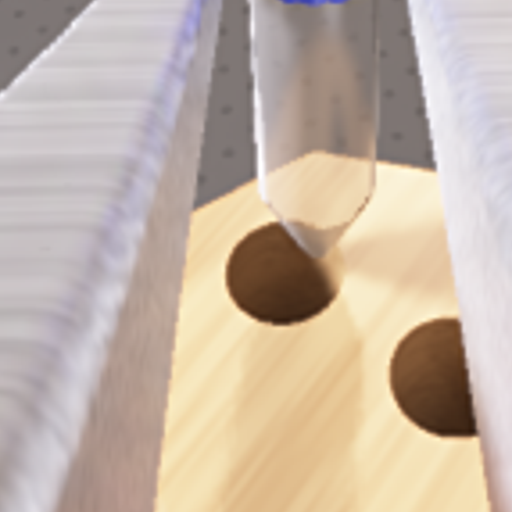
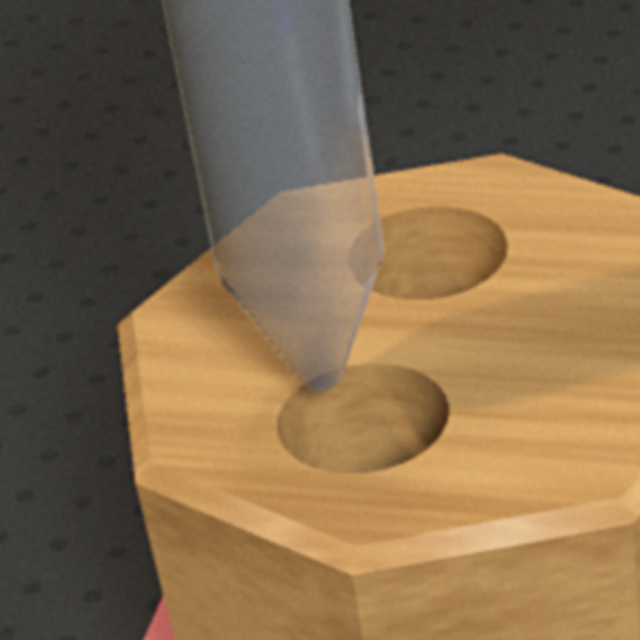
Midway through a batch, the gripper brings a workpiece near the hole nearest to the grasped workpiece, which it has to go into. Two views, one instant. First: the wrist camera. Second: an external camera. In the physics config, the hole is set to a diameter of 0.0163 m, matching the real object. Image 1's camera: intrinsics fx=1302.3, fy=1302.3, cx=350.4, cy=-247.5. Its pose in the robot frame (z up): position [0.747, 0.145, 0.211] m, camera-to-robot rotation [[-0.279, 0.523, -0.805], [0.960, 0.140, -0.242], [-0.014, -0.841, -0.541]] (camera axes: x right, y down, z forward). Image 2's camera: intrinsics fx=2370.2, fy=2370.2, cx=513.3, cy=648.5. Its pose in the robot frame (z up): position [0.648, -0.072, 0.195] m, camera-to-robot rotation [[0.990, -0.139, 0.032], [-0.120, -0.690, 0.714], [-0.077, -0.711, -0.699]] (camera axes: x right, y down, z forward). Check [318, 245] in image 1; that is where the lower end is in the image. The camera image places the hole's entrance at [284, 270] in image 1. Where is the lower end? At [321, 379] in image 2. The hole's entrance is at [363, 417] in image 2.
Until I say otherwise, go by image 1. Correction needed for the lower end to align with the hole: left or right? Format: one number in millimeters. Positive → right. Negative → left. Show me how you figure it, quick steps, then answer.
Lower end at [318, 245], hole at [284, 270]
Gap along the axis ≈ 2.2 mm
Pushed straight in, it lands at [318, 256]
Its miss has a component of 34.6 px right
Scale that way ≈ 7.37 px/mm
Offset = 34.6 / 7.37 = 4.7 mm
=> -4.7

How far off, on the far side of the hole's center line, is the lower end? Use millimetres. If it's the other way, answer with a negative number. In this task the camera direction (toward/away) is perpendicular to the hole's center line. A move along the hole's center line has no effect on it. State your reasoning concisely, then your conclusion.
Image 1: lower end at [318, 245], hole at [284, 270]
Image 2: lower end at [321, 379], hole at [363, 417]
Let g be the gap along the axis, d the offset away from image 1's camera, and s the offset to the right in image 1
s ≈ 4.7 mm
In image 1 it looks 2.7 mm out along the axis: 0.58 g + 0.81 d - 0.02 s = 2.7
In image 2 it looks 4.1 mm out along the axis: 0.78 g - 0.21 d + 0.58 s = 4.1
Solving: g = 2.3 mm, d = 1.8 mm
=> +1.8

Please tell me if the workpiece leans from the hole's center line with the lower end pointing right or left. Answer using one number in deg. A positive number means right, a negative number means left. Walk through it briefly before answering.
Lower end at [318, 245]
30 mm back along its center line: [316, 91]
If it were straight, that would be at [311, 91]
The difference has a component of 4.7 px right
At about 8.12 px/mm, that's 4.7 / 8.12 = 0.6 mm
Its upper end leans asin(0.6 / 30) = 1° that way, so its lower end points left
=> -1
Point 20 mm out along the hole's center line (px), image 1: [278, 172]
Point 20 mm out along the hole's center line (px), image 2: [335, 239]
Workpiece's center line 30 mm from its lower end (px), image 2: [272, 98]
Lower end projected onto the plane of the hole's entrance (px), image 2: [324, 397]

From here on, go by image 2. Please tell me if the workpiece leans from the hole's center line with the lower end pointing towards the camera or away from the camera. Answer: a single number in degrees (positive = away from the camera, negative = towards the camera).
-1

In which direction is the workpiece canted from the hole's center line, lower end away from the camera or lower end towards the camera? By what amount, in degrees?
Towards, 1°
